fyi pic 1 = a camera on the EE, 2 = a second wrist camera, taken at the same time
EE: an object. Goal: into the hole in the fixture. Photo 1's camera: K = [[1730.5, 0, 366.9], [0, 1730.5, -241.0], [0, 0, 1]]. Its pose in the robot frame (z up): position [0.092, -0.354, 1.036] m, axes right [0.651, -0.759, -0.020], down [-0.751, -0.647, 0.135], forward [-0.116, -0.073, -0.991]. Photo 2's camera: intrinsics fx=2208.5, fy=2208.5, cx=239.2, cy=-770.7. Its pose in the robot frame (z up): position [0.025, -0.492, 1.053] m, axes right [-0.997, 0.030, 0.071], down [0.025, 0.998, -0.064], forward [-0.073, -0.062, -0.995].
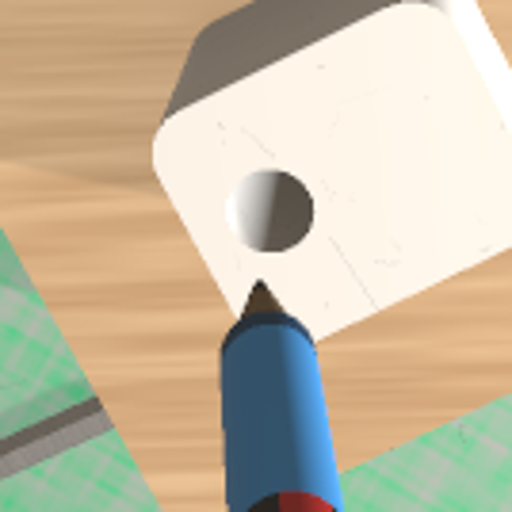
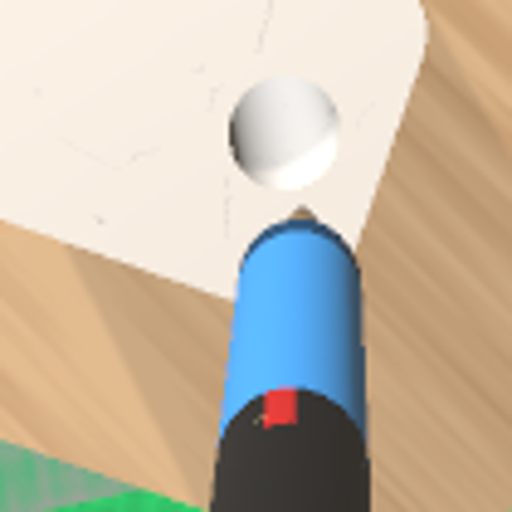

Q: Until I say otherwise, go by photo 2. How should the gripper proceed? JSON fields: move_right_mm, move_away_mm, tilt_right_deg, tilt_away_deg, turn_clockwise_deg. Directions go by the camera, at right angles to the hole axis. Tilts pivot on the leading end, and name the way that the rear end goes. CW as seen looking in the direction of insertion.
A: {"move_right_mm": 0.3, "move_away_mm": 0.3, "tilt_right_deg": 5, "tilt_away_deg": 6, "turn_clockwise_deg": 0}
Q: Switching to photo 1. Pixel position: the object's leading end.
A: (259, 283)
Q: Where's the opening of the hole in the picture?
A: (270, 211)
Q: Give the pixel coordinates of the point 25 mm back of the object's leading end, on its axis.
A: (268, 368)
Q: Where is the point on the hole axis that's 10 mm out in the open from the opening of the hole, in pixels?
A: (265, 239)
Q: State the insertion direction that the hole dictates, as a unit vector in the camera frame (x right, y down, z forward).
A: [0.02, -0.14, 0.99]
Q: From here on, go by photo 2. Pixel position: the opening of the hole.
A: (284, 132)
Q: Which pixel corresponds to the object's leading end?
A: (302, 212)
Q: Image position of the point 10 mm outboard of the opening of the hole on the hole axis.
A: (292, 163)
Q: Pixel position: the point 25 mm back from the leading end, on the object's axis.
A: (299, 294)
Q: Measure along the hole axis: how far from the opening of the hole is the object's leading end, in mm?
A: 25 mm
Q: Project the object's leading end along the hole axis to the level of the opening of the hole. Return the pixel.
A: (281, 131)
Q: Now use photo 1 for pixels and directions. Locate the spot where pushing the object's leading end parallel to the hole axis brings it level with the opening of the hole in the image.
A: (273, 210)
